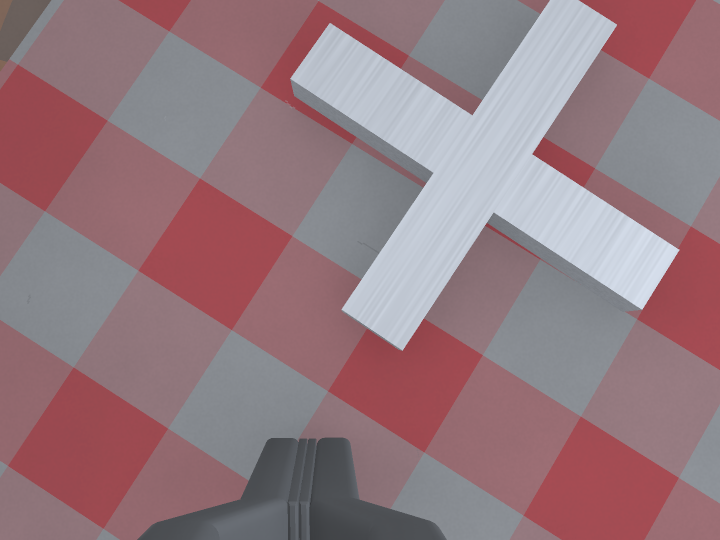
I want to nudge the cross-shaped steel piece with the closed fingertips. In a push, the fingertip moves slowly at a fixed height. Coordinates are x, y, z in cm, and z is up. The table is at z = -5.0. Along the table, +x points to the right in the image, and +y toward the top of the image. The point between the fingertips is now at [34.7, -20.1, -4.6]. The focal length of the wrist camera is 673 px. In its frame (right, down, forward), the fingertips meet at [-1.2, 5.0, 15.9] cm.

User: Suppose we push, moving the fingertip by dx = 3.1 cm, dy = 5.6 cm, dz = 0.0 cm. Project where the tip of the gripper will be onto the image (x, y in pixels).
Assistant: [437, 246]

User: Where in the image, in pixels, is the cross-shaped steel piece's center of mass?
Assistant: [478, 169]

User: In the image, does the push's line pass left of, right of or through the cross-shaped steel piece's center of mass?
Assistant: Through it

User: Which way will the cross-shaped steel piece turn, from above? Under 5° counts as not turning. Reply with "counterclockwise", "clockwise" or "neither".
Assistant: neither

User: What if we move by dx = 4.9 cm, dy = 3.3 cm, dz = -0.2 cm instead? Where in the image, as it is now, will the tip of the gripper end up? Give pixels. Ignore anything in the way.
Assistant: [509, 338]

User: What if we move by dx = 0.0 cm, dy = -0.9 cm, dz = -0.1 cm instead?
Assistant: [308, 519]

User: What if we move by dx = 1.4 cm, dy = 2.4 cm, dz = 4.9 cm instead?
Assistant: [374, 394]
